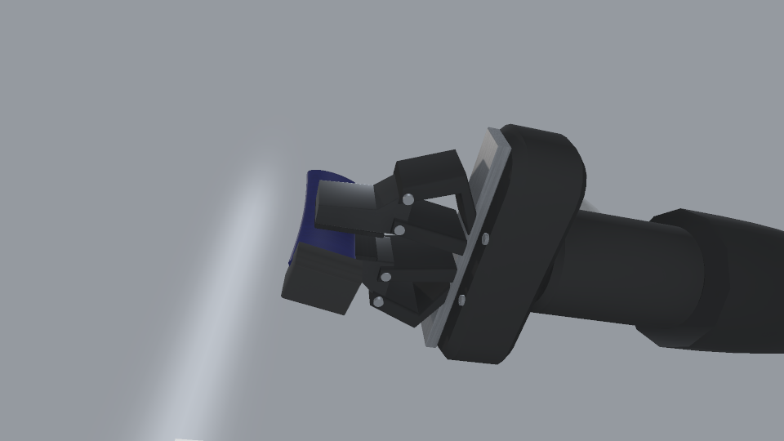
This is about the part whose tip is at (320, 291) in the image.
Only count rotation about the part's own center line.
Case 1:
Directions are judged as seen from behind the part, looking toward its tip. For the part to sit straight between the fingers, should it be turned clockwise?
yes
